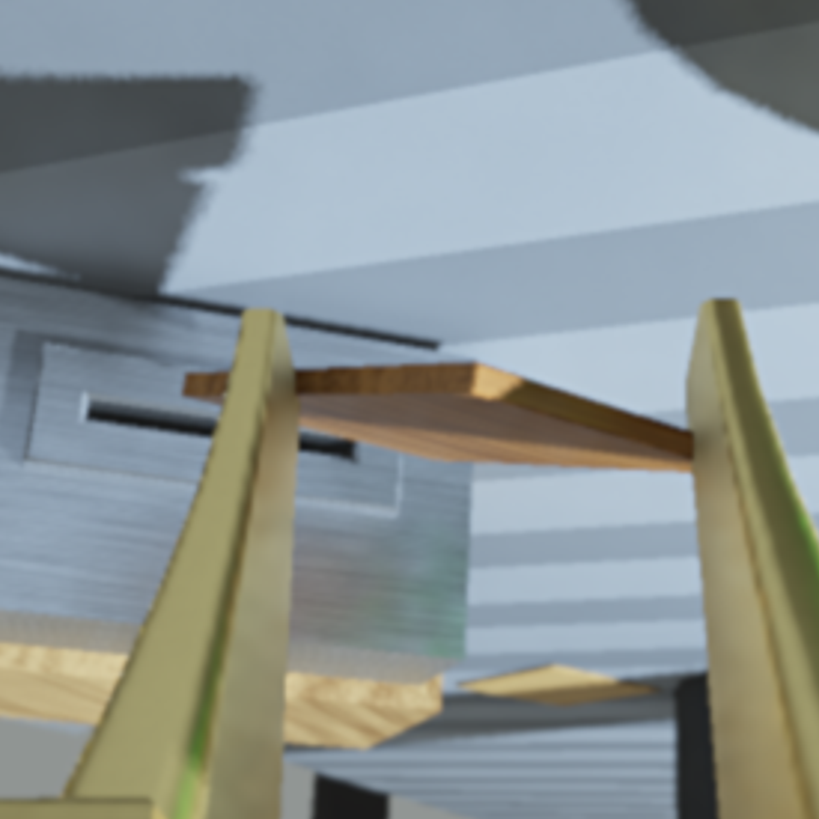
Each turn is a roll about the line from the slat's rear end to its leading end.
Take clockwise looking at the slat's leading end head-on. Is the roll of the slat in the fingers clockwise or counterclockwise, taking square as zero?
counterclockwise

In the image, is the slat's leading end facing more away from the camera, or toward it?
away
